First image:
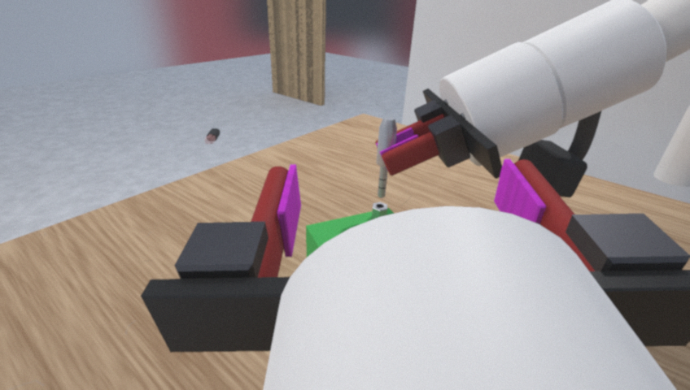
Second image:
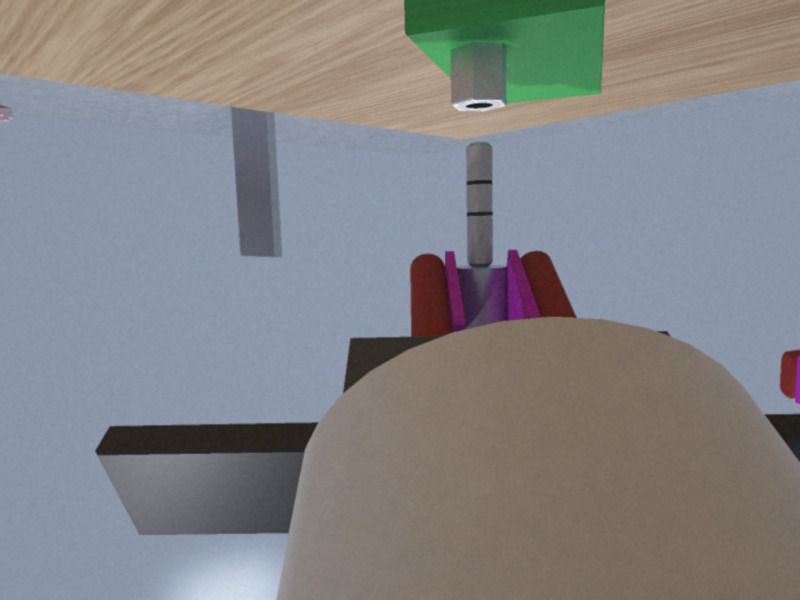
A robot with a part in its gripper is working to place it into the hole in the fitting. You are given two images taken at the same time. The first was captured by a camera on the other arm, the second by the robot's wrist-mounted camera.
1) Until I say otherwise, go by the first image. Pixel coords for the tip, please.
x=381, y=196
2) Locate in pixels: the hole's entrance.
x=380, y=205
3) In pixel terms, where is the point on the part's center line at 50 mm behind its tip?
x=387, y=138
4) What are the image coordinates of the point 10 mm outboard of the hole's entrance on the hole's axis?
x=381, y=195
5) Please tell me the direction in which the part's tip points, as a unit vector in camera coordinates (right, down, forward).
[-0.04, 0.87, 0.50]
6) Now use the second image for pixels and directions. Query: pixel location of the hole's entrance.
x=479, y=105
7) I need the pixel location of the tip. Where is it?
x=479, y=143
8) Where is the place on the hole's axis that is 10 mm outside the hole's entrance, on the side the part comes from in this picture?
x=479, y=148
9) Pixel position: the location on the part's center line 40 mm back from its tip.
x=480, y=306
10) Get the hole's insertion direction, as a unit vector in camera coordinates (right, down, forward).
[-0.03, -0.99, -0.13]
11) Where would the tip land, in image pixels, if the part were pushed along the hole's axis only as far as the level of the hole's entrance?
x=478, y=105
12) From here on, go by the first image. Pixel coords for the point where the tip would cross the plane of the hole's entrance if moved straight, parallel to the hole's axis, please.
x=380, y=205
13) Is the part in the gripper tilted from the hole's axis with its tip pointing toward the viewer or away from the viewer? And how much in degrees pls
0.0°
